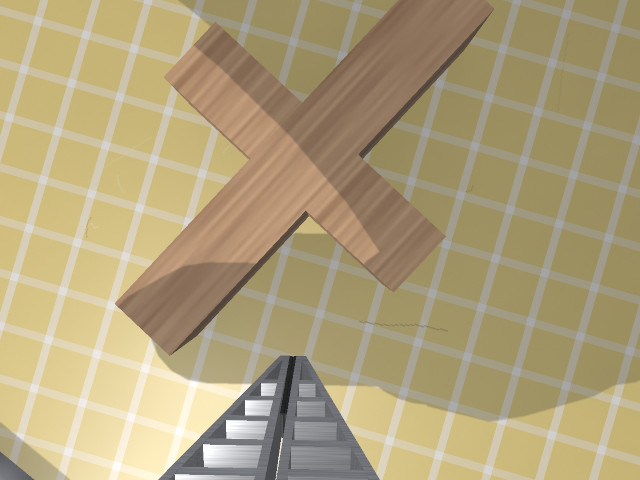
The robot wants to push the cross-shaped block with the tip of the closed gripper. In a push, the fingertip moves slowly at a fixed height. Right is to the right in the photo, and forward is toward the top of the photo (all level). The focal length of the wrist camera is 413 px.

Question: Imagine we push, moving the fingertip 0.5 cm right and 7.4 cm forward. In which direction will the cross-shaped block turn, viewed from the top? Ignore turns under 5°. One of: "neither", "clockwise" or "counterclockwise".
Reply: neither

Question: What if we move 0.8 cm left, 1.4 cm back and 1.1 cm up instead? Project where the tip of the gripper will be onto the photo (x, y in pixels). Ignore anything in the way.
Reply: (264, 418)

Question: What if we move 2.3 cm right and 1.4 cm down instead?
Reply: (355, 354)

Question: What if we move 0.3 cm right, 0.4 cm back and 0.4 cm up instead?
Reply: (299, 381)
